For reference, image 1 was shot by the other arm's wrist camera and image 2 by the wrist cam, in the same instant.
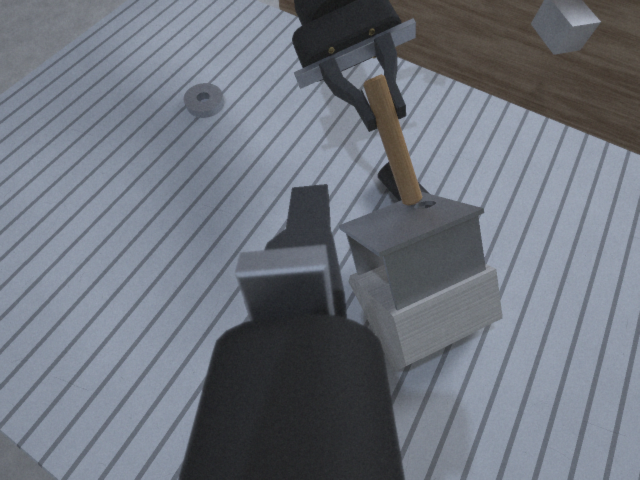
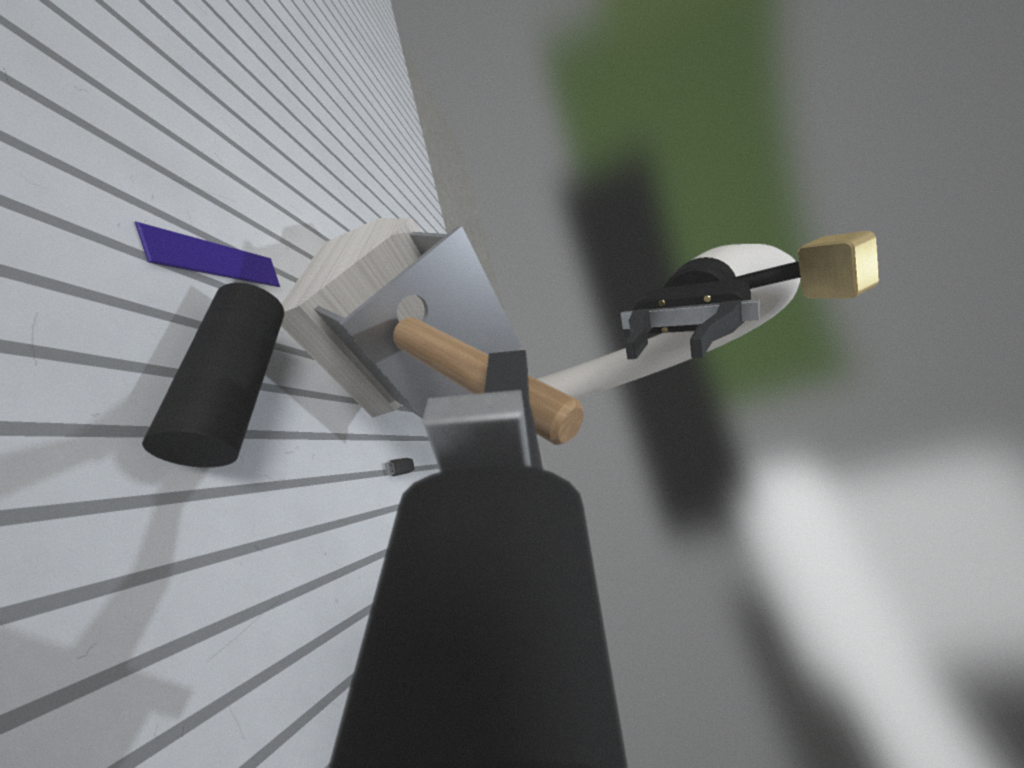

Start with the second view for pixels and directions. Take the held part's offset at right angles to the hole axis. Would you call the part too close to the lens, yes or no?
Yes

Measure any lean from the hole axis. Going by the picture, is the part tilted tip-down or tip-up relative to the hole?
tip-up

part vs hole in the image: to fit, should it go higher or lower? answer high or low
high

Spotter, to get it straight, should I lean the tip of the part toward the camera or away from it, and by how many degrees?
Away from the camera, 4°

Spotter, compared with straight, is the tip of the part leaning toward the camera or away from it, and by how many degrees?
Toward the camera, 4°
